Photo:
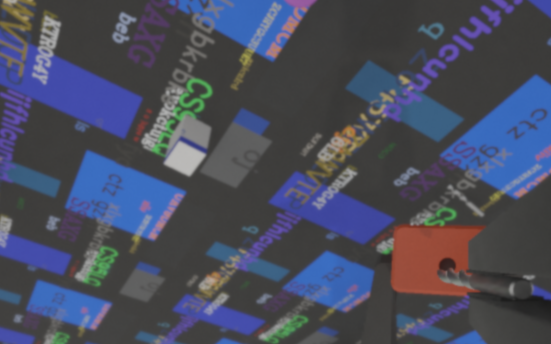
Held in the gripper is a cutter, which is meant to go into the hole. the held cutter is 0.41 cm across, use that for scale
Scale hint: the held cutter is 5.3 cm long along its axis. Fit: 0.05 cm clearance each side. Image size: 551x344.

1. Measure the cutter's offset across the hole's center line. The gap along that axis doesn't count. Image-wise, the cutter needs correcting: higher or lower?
Higher
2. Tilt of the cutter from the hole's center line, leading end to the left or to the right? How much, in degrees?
Left, 15.0 deg
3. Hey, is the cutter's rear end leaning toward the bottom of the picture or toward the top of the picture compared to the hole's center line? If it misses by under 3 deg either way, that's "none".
none
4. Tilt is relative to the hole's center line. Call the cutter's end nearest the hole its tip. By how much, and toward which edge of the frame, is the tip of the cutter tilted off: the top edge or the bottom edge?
2.0° toward the top edge
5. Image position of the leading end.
(443, 274)
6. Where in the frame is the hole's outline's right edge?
(456, 265)
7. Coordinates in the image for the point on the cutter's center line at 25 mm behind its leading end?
(471, 279)
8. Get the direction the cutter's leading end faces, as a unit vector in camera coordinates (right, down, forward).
[0.06, -0.06, 1.00]
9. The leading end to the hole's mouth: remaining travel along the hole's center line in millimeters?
Hard to tell when looking along the axis: probably 14 to 32 mm. A look from the side would settle it.
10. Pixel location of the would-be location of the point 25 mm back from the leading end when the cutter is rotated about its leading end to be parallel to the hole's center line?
(442, 275)
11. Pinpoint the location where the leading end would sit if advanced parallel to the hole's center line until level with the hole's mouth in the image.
(443, 273)
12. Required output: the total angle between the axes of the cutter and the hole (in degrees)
15.1 deg
